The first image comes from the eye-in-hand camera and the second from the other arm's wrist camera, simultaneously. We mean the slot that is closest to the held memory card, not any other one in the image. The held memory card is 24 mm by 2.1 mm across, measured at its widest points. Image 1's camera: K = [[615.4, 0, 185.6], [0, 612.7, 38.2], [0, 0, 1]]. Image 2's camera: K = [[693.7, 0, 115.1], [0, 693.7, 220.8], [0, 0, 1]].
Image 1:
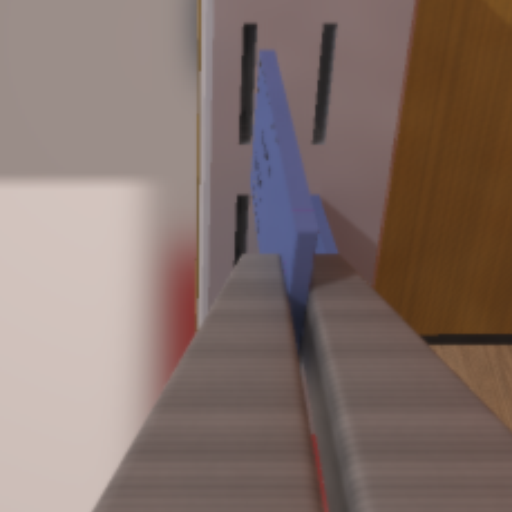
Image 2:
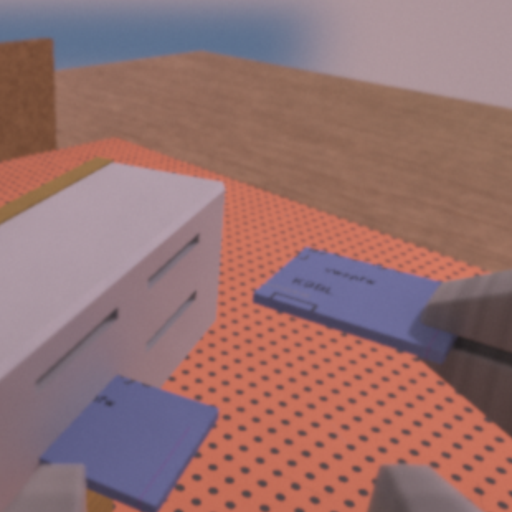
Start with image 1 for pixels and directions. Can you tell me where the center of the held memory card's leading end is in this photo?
(261, 120)
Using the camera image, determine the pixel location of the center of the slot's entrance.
(247, 86)
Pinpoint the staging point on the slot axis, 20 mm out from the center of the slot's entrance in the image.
(260, 148)
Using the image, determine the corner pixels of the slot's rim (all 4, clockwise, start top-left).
(243, 23), (257, 23), (251, 144), (238, 145)
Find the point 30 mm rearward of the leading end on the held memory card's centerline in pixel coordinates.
(292, 298)
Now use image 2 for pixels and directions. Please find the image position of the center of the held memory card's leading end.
(280, 272)
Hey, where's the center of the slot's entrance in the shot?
(175, 259)
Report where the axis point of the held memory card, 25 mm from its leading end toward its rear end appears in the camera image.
(417, 312)
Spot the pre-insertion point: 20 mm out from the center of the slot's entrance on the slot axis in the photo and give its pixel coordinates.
(274, 283)
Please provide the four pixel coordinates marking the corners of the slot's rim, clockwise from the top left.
(147, 279), (199, 232), (199, 242), (147, 291)
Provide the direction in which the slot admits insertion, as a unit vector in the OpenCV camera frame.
[-0.87, -0.19, 0.45]
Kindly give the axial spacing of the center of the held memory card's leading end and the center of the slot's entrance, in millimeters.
19.8 mm
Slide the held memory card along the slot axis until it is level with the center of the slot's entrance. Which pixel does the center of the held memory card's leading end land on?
(184, 250)
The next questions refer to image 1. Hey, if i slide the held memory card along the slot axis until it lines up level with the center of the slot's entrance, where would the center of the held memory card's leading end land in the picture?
(248, 63)
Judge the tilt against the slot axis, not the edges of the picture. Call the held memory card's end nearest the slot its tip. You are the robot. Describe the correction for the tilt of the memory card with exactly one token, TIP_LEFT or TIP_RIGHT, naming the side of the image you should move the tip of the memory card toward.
TIP_LEFT
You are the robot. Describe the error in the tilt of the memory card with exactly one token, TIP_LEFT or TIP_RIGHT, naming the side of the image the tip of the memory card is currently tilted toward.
TIP_RIGHT
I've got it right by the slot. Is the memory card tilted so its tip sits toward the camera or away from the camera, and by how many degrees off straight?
Tip toward the camera, 7°
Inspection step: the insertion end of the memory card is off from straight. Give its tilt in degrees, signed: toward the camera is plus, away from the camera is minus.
7°
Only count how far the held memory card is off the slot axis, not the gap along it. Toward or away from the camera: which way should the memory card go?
Away from the camera
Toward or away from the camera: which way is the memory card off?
Toward the camera
